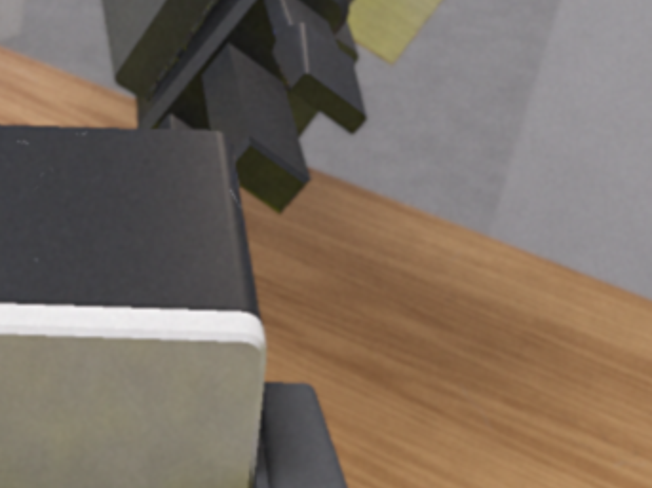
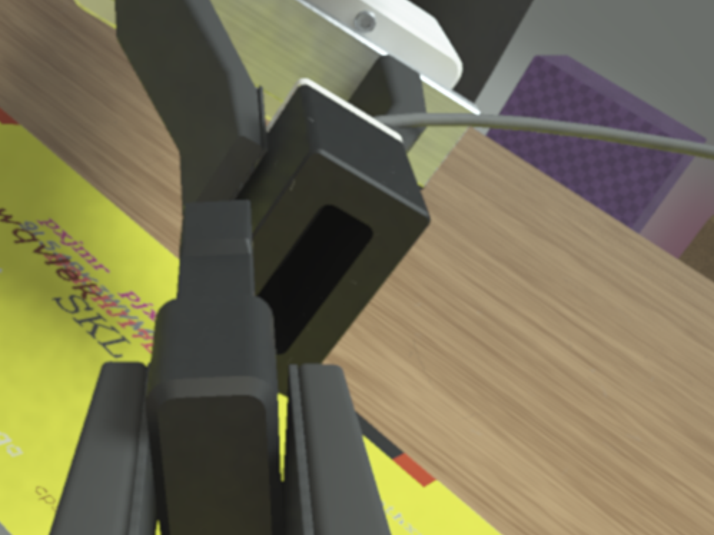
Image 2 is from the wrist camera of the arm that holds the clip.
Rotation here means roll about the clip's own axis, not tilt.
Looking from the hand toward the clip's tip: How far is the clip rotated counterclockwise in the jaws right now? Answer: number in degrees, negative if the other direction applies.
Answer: +4

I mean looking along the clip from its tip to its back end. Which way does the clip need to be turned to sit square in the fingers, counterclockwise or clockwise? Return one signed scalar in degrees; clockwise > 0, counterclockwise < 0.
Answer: -4

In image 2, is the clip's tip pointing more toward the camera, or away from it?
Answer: Away

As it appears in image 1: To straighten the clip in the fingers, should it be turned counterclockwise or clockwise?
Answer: Counterclockwise
